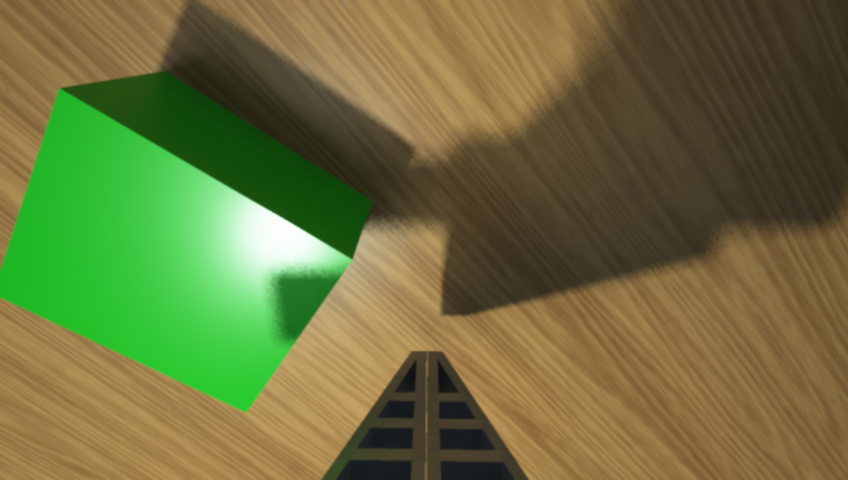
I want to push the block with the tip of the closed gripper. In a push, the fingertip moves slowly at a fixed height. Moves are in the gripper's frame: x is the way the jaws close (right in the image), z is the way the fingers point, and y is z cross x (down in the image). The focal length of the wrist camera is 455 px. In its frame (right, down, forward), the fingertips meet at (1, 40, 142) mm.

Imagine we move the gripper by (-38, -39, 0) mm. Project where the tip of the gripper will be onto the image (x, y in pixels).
(290, 254)

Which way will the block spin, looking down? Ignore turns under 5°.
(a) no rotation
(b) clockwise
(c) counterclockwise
c

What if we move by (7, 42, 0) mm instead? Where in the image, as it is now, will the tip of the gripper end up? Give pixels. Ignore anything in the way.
(447, 462)

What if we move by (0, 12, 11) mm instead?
(426, 373)
